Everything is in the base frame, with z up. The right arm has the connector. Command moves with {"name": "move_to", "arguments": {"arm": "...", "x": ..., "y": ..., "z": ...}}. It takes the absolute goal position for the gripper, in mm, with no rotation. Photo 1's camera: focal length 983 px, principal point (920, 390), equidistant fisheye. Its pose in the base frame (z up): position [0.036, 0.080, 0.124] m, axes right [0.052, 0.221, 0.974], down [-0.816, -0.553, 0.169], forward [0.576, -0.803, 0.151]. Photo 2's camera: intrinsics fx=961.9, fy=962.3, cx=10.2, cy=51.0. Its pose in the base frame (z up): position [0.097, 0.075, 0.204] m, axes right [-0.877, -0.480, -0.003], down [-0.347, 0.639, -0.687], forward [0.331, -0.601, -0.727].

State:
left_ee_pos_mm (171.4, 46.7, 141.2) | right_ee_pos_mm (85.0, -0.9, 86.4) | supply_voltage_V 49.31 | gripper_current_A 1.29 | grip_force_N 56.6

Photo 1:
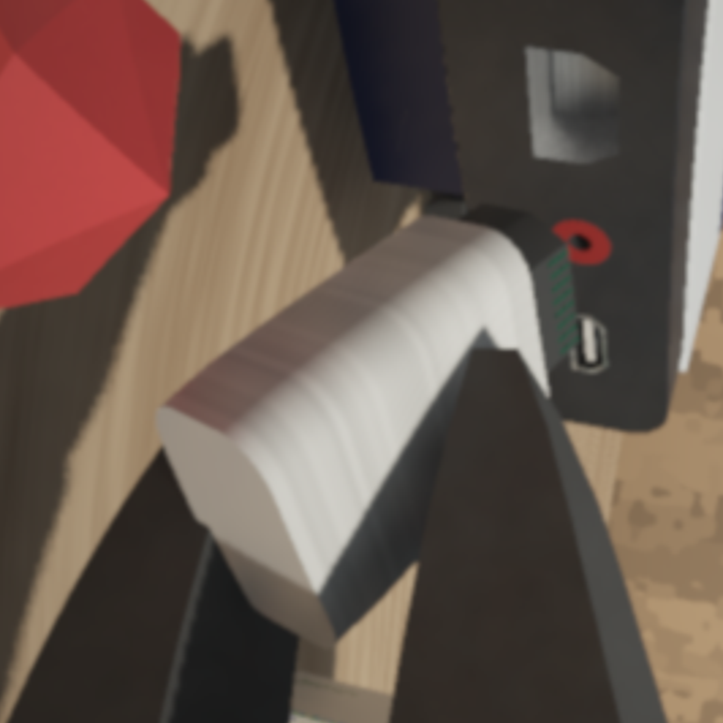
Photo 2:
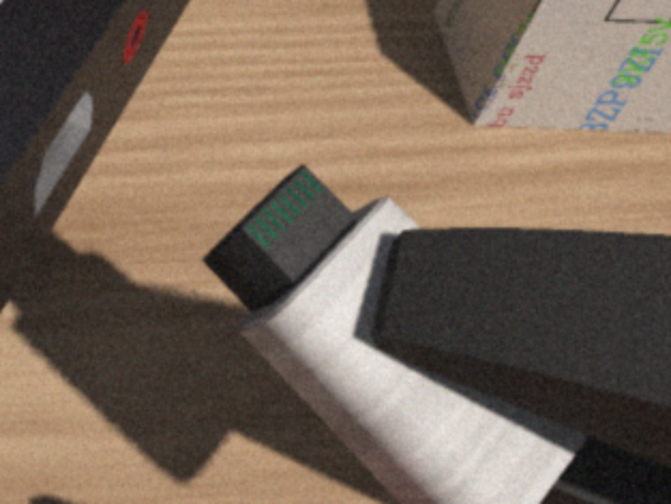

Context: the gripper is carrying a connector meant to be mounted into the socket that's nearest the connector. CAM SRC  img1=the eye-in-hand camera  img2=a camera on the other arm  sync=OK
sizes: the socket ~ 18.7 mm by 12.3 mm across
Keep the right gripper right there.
{"name": "move_to", "arguments": {"arm": "right", "x": 85.0, "y": -0.9, "z": 86.4}}
